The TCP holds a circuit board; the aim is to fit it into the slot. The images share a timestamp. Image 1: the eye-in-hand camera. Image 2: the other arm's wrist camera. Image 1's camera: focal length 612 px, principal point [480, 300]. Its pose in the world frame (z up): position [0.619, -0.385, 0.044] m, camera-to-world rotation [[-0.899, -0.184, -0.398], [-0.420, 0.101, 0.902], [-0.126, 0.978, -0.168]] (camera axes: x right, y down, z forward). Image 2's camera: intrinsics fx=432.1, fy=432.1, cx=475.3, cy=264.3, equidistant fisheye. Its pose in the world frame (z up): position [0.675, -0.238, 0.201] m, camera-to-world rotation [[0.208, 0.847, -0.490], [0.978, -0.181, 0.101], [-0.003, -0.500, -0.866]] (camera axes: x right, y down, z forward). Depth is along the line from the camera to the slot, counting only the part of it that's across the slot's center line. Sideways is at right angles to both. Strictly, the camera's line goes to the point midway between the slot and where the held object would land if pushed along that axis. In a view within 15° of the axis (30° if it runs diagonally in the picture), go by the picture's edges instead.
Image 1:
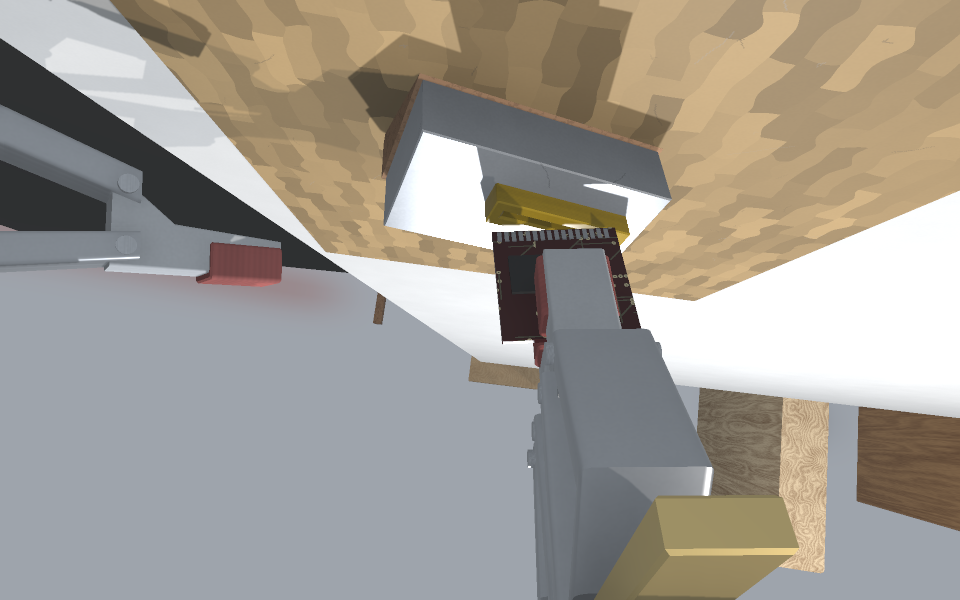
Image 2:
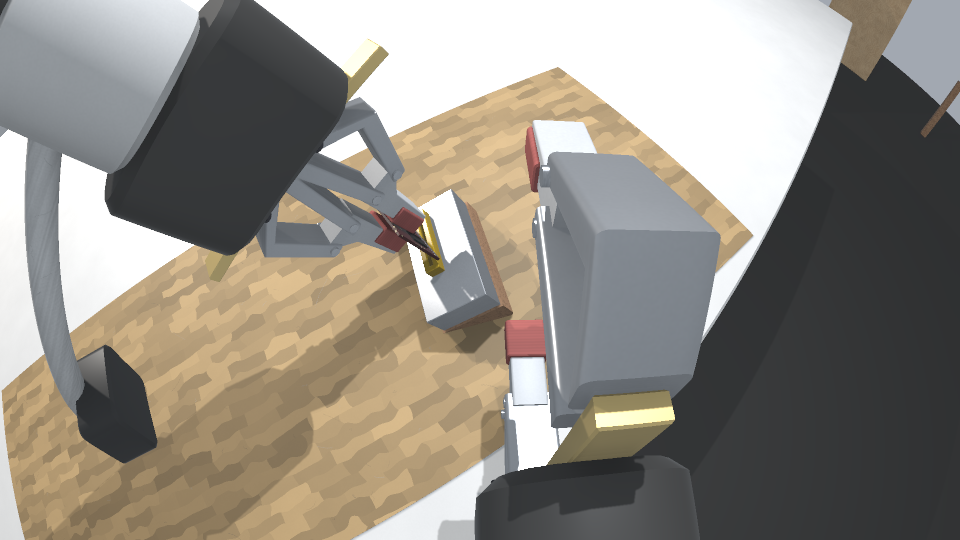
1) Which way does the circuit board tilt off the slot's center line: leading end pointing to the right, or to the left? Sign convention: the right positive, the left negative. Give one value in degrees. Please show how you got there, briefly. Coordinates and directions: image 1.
Leading end at [553, 231]
10 mm back along its center line: [558, 258]
If it were straight, that would be at [557, 259]
The difference has a component of 0.9 px to the right
At about 3.7 px/mm, that's 0.9 / 3.7 = 0.2 mm
Its tail end leans asin(0.2 / 10) = 1° that way, so its leading end points to the left
Answer: -1
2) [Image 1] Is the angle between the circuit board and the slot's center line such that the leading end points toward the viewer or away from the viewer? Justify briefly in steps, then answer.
Leading end at [553, 231]
10 mm back along its center line: [558, 258]
If it were straight, that would be at [557, 259]
The difference has a component of 0.9 px toward the viewer
At about 2.22 px/mm, that's 0.9 / 2.22 = 0.4 mm
Its tail end leans asin(0.4 / 10) = 2° that way, so its leading end points away from the viewer
Answer: away
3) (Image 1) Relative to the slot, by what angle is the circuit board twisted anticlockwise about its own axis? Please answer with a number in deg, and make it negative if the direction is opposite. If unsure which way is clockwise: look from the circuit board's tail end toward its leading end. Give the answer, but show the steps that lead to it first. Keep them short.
Across its leading end, its midline runs from [491, 233] to [614, 228]
Matched to the slot, that would run from [496, 217] to [606, 244]
So it's rolled about 21° anticlockwise
Answer: 21
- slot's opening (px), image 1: [559, 228]
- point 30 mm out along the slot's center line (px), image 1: [573, 317]
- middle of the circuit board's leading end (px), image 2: [423, 241]
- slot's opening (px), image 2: [424, 239]
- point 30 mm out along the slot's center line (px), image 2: [394, 217]
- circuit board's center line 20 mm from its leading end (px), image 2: [403, 228]
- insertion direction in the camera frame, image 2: [0.43, 0.34, 0.84]
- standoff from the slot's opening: 1.4 mm
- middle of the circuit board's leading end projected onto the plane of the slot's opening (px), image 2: [424, 242]
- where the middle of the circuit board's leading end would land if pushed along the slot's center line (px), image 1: [552, 227]
